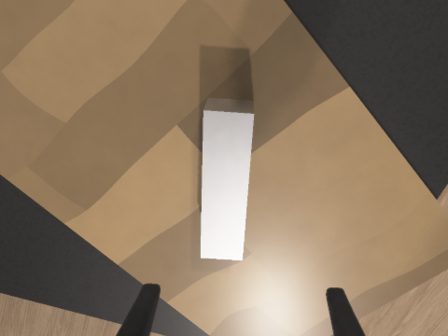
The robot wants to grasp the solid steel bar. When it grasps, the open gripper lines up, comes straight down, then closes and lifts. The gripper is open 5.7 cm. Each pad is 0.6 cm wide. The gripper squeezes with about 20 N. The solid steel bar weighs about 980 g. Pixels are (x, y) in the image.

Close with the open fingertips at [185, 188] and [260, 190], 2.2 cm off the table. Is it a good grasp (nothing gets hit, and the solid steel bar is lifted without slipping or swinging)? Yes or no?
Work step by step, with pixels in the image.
Way in: clear.
The fingers overlap it by 0.9 cm from their tips.
Width at the pads: 3.3 cm
Once gripped, the pads press on it head-on.
Weight: about 980 g
Center of mass: [225, 182], 0.2 cm horizontally from the middle of where it's gripped
The pads can hold that.
Answer: Yes
